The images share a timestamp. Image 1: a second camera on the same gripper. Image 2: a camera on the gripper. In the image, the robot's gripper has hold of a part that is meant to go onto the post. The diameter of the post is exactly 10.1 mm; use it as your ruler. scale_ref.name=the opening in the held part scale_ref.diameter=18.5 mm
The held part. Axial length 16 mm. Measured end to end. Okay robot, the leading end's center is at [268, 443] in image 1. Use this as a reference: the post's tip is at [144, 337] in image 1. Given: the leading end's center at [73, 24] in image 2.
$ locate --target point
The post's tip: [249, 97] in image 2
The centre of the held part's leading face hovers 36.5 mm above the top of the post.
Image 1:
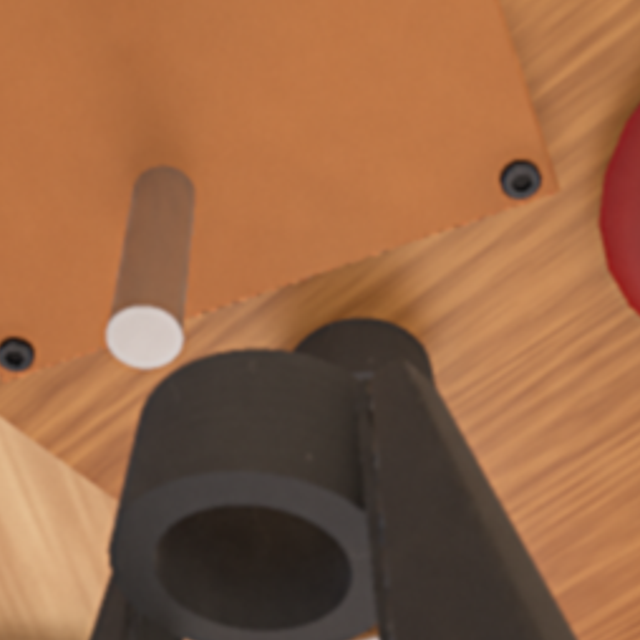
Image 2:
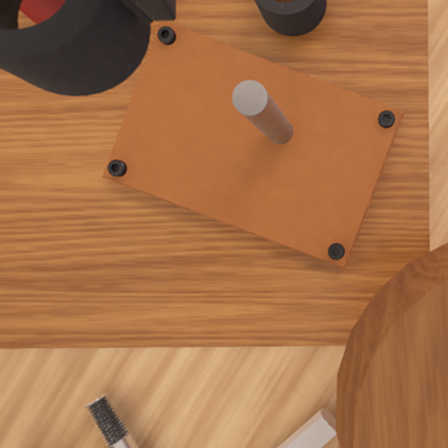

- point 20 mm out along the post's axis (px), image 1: [130, 438]
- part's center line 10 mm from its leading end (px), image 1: [258, 521]
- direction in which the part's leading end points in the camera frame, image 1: [0.08, -0.61, 0.79]
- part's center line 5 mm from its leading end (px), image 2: [55, 8]
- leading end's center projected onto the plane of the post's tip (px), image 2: [174, 93]
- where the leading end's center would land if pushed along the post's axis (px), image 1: [267, 250]
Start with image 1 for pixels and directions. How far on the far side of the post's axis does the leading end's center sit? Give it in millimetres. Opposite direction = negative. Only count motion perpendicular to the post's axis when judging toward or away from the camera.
-15
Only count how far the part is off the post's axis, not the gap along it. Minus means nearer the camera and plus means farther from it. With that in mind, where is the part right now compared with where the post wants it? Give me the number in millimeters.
-15 mm
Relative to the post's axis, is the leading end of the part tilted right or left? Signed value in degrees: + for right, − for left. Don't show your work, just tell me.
5
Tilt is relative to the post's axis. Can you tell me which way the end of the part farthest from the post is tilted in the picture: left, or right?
Left
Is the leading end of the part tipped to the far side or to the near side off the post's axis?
near side
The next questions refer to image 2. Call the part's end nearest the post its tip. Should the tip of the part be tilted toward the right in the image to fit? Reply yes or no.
yes
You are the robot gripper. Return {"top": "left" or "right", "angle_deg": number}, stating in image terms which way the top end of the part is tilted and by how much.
{"top": "right", "angle_deg": 8}
